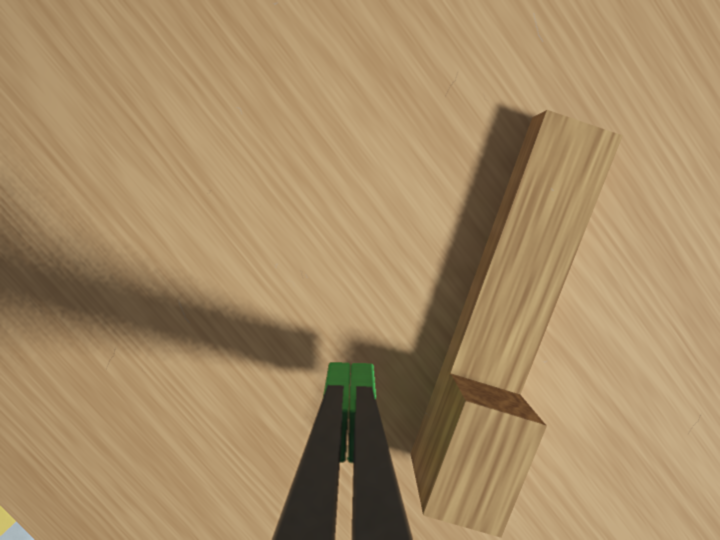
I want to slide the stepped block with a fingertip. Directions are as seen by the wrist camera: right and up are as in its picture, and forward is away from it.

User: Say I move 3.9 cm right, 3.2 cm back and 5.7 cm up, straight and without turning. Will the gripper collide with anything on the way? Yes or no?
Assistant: No
